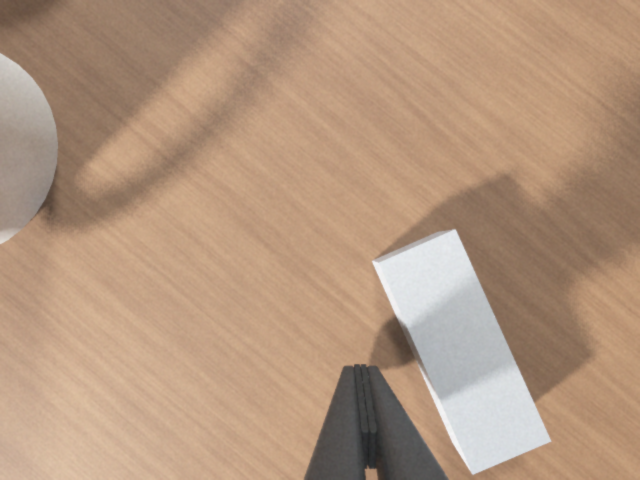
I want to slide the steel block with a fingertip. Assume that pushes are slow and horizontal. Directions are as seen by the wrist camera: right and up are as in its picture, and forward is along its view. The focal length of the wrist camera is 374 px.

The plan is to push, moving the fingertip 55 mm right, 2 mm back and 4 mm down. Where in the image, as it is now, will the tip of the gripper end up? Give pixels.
(524, 392)

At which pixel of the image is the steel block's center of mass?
(453, 343)

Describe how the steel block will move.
It slides, and turns counterclockwise by about 40° (seen from above).

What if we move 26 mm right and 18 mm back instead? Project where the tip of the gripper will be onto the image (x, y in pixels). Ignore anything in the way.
(454, 401)
